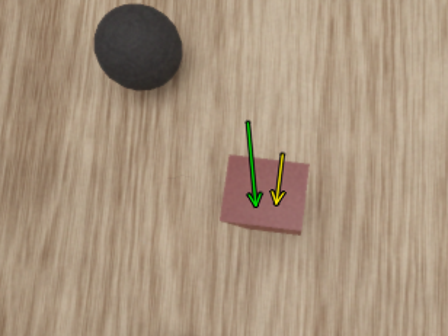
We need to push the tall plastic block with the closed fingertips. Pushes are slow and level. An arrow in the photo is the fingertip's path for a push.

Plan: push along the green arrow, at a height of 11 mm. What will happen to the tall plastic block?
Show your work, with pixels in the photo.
The push goes from (247, 122) to (255, 205).
In the photo, it goes mostly down.
The center of mass is at (271, 203). Projected to the push's height, it's at (275, 209).
The push's line passes left of the center of mass.
Pushing down, left of the center of mass, turns it counterclockwise.
Answer: It slides, and turns counterclockwise by about 40° (seen from above).
